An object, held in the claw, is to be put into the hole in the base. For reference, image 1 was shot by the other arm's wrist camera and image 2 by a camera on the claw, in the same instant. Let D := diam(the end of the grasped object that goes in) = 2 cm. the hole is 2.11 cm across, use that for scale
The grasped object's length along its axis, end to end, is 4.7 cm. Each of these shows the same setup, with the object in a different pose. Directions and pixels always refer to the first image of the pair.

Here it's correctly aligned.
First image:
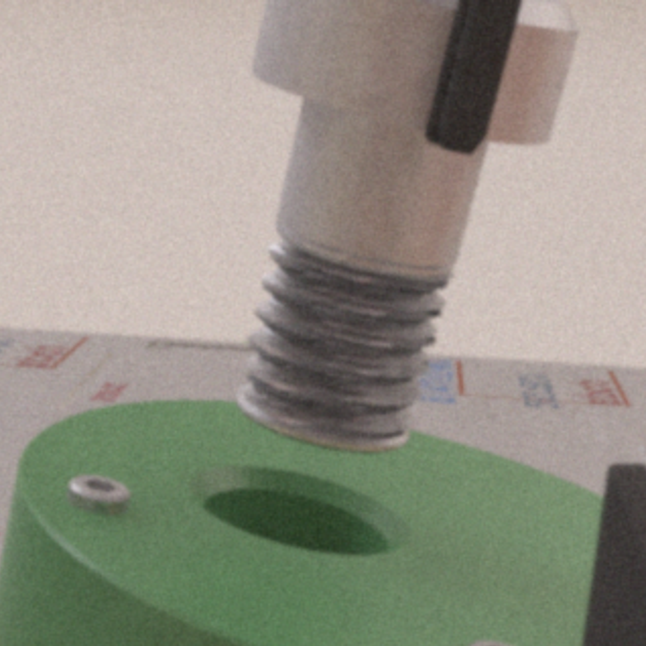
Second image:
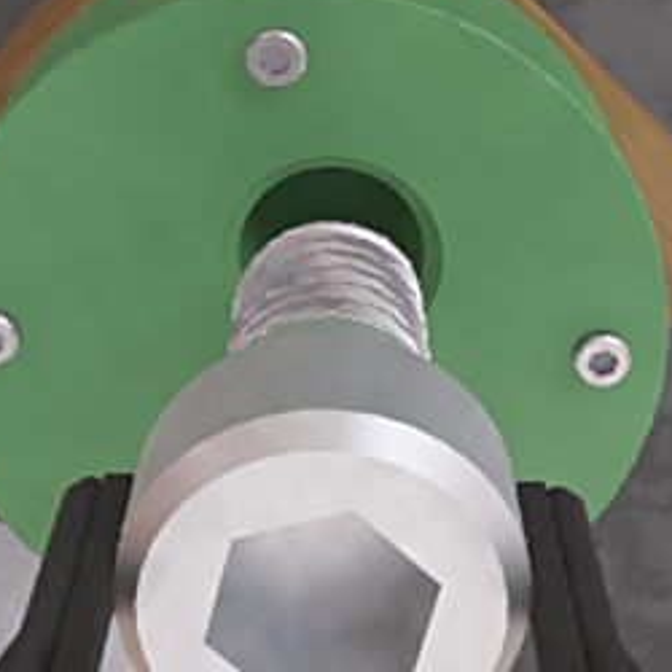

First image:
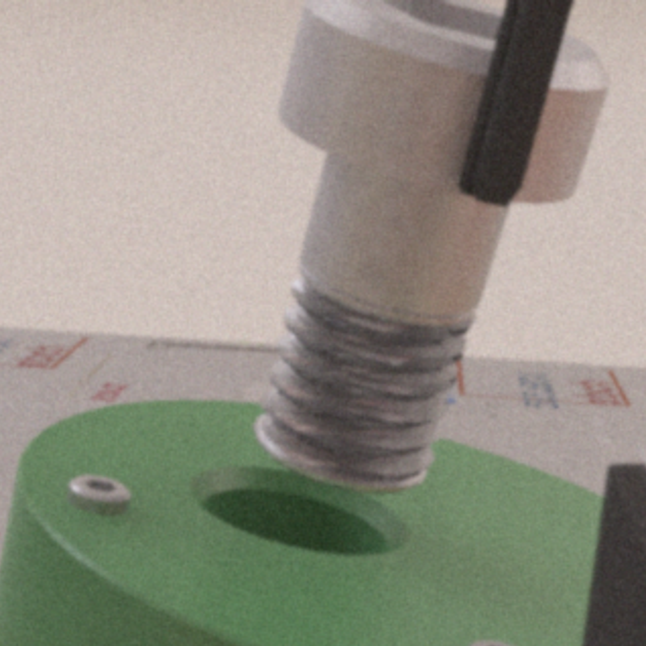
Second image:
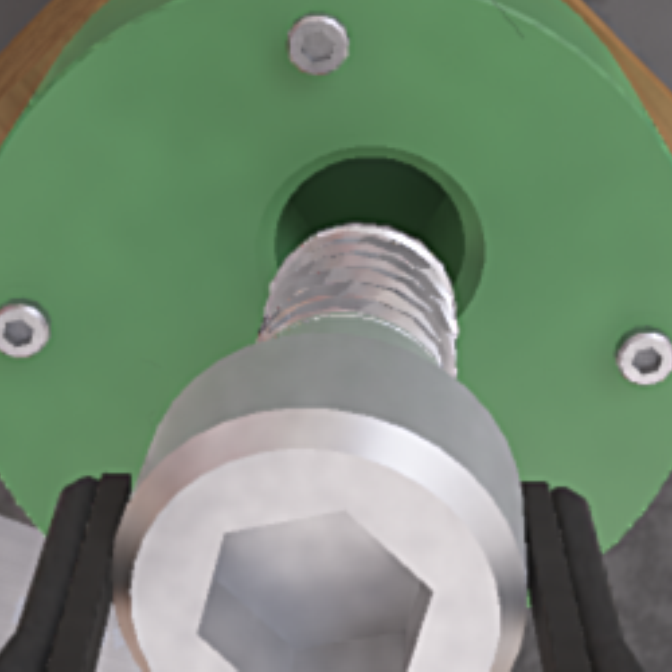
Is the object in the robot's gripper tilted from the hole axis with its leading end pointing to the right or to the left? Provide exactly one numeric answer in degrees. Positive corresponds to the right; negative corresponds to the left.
-2
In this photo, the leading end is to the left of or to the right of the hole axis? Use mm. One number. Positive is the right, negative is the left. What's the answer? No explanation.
3
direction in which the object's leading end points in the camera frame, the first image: [-0.22, 0.86, 0.46]
